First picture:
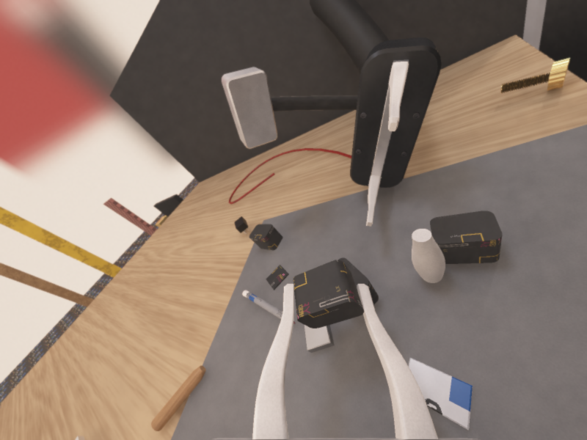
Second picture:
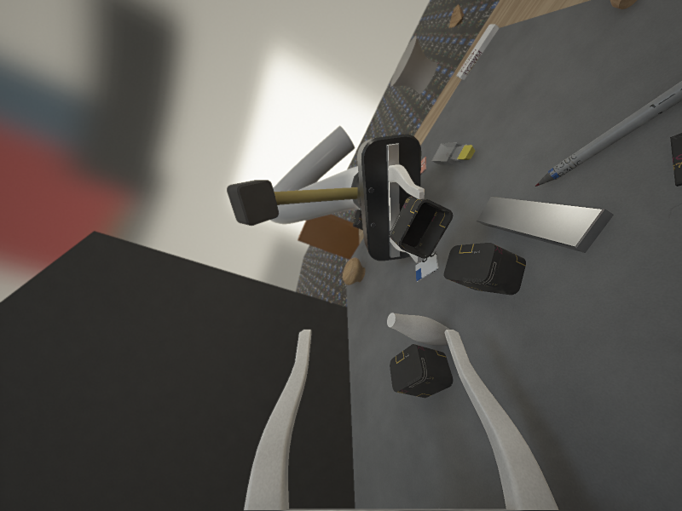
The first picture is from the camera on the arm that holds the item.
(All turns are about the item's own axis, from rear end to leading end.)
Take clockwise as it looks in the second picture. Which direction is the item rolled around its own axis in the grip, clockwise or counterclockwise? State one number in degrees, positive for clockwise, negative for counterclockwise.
31
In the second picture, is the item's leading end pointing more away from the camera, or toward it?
toward
